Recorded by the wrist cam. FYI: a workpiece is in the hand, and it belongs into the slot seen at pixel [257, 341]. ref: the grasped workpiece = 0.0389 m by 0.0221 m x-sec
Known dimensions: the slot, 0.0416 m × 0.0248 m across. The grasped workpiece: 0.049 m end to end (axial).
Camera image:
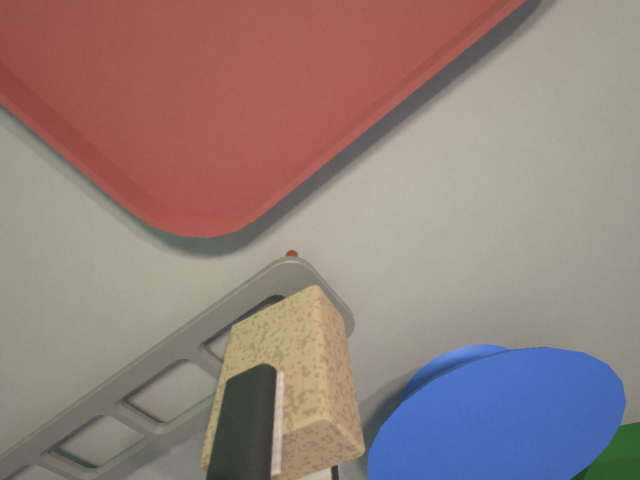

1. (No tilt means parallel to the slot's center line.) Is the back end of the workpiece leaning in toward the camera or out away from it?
away
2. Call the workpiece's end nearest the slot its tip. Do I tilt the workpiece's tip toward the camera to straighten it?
No.
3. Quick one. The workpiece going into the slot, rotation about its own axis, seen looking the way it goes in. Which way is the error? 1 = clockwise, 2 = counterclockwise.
1
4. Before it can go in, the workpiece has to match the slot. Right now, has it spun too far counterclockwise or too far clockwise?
clockwise
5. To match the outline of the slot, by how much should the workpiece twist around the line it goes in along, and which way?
Anticlockwise, 5°.
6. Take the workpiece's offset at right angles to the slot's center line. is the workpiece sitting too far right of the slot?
yes
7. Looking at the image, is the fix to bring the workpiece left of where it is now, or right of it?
The fix is to bring it left.
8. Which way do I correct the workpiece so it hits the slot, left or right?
left
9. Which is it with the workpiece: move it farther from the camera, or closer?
Move it farther from the camera, 14.1 mm.
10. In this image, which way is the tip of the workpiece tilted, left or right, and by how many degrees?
Right, 2 degrees
